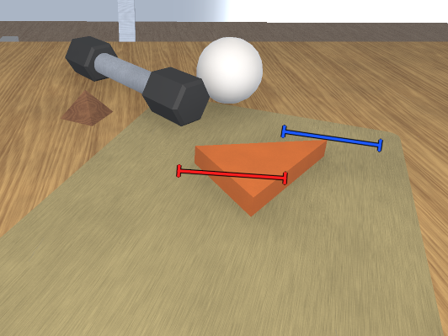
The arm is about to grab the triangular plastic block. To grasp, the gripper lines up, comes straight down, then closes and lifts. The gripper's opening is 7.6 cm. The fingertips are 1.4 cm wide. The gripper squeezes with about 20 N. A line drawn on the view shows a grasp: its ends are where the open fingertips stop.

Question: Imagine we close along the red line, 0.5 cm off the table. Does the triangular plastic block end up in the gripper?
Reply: No
